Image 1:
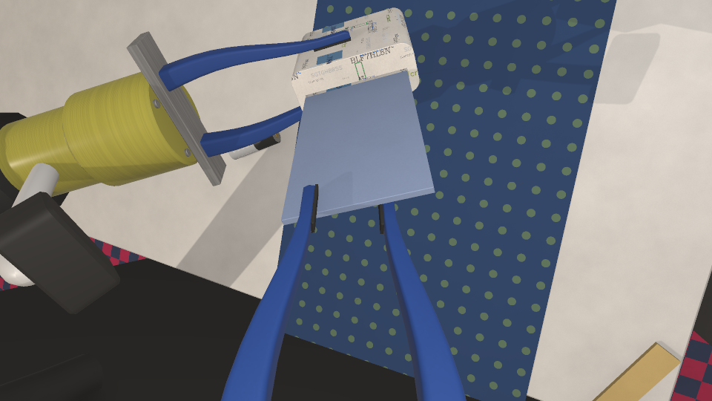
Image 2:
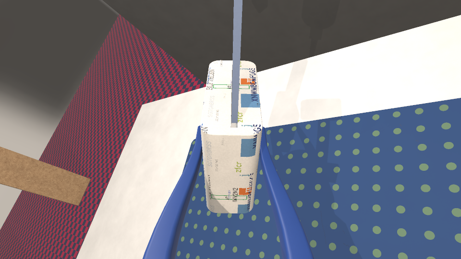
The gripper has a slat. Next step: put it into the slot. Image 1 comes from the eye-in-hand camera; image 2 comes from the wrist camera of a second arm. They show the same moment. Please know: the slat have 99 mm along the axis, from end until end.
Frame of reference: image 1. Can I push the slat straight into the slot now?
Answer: Yes. It's lined up and straight, so guide it straight in.
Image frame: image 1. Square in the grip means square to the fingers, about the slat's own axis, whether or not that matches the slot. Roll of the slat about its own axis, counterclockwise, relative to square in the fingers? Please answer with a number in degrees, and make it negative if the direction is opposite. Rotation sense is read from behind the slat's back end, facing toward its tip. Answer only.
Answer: +17
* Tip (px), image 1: (355, 86)
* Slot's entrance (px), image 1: (355, 84)
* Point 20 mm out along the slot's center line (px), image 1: (355, 101)
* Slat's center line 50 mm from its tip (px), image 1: (356, 135)
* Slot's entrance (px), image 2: (234, 91)
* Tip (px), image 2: (234, 87)
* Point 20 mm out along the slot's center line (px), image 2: (235, 55)
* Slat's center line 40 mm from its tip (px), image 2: (237, 7)
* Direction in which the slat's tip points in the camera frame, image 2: [-0.02, 0.75, 0.67]
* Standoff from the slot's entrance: 2.3 mm
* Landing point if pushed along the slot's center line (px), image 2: (234, 91)
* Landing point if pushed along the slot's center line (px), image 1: (355, 84)
